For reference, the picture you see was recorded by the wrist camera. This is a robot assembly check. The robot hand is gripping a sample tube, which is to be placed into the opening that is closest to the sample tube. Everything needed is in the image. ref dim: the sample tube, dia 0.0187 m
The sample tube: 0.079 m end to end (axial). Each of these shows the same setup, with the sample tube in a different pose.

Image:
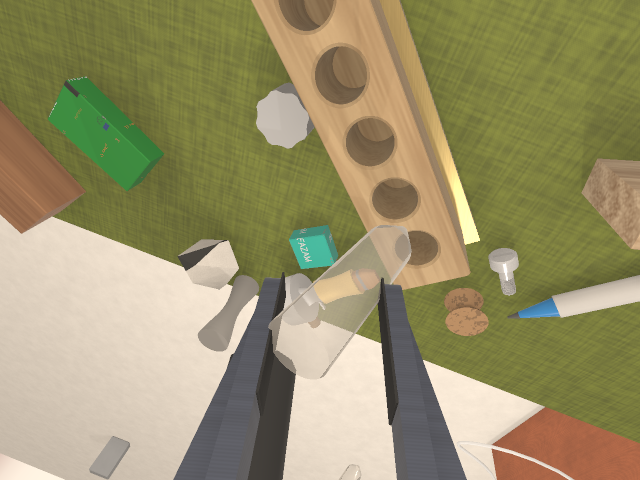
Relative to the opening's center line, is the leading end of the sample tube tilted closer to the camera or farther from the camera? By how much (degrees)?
farther, 7°
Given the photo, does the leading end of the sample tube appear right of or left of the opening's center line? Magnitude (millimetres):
right, 4.4 mm
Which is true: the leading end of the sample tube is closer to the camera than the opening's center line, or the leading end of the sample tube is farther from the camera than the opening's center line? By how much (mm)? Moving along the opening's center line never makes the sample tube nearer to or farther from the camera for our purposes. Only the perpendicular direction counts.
farther, 7.8 mm

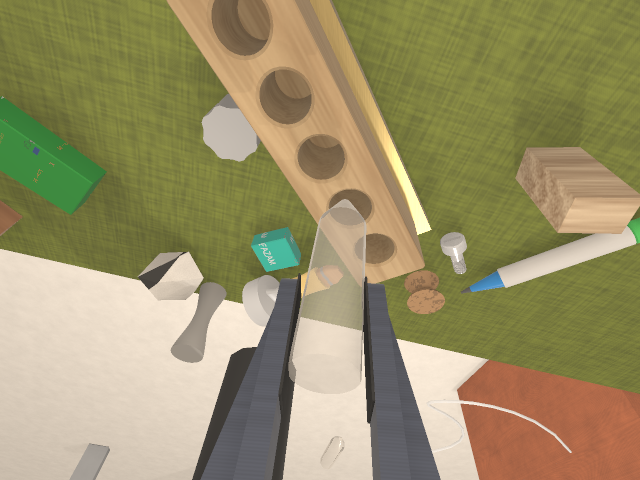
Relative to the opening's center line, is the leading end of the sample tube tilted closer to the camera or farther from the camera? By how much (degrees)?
0°
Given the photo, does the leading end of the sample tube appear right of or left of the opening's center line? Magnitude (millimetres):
left, 2.3 mm
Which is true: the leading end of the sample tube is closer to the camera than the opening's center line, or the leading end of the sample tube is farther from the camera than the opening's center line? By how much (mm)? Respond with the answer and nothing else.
closer, 8.9 mm

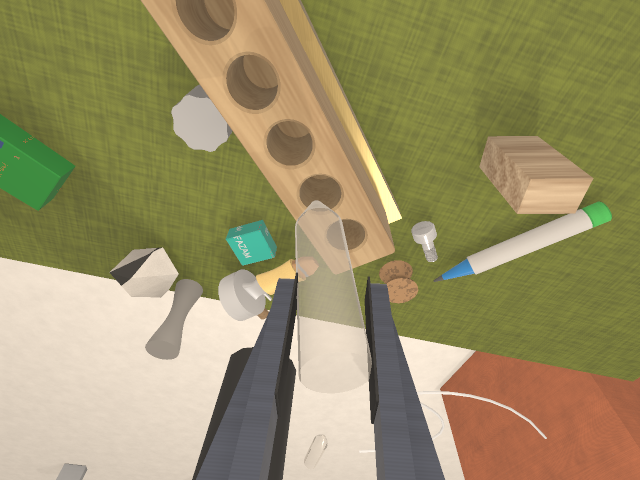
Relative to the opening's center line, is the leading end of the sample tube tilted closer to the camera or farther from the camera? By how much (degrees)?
0°
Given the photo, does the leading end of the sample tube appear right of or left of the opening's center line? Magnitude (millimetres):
left, 1.6 mm
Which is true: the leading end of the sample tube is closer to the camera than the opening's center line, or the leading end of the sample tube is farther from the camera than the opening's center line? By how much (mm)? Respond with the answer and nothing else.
closer, 4.4 mm

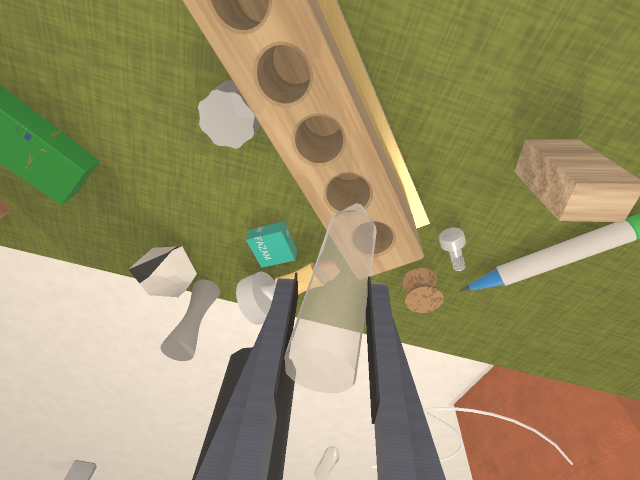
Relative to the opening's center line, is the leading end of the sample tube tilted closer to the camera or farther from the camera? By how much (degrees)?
0°
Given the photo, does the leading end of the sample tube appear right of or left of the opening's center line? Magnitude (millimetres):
right, 4.1 mm
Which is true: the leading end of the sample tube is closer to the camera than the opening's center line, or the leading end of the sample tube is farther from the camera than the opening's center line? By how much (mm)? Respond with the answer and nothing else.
farther, 0.7 mm

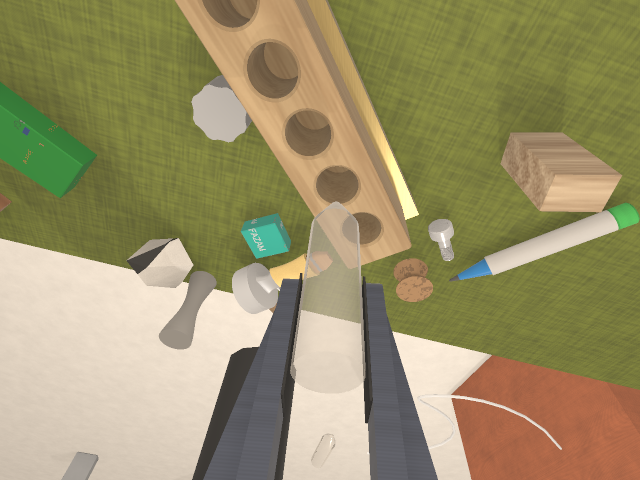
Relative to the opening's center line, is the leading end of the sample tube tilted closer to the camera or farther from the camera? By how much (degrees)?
0°
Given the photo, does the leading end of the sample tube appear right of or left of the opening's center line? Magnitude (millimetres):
0.0 mm
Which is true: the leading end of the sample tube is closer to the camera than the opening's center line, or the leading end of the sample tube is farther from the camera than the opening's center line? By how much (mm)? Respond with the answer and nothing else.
0.0 mm

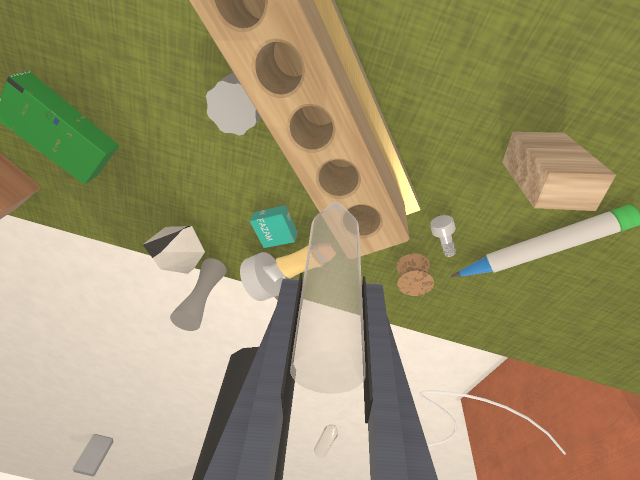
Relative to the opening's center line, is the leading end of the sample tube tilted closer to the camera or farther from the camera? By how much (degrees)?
farther, 1°
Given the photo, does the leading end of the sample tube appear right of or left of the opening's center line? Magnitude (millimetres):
right, 1.1 mm
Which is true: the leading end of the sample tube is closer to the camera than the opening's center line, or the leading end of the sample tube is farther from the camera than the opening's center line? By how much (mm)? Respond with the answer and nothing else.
closer, 1.6 mm

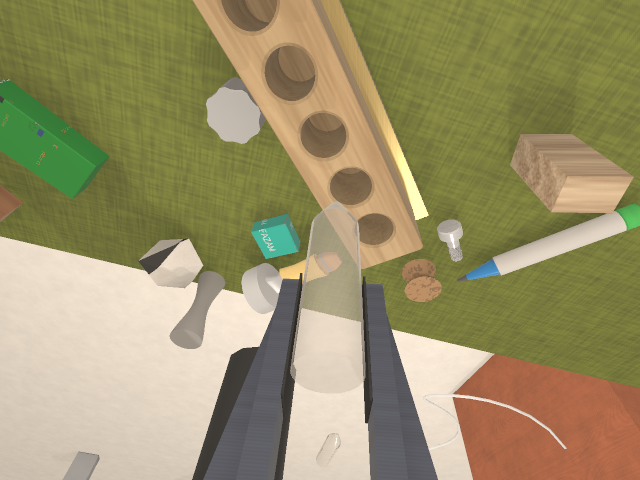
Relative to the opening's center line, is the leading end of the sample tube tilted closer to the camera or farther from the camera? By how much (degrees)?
0°
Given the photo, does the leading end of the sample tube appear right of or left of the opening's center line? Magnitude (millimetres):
left, 6.5 mm
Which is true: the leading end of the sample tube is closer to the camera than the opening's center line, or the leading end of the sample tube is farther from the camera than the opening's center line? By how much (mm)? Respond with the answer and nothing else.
closer, 1.5 mm

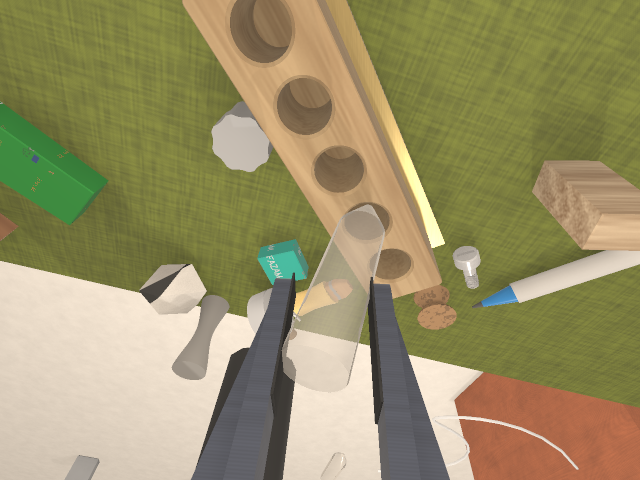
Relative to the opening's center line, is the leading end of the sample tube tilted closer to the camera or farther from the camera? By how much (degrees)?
farther, 2°
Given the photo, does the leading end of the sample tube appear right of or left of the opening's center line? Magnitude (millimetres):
right, 1.0 mm
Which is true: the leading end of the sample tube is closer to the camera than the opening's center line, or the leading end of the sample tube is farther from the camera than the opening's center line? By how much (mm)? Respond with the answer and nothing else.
closer, 8.2 mm
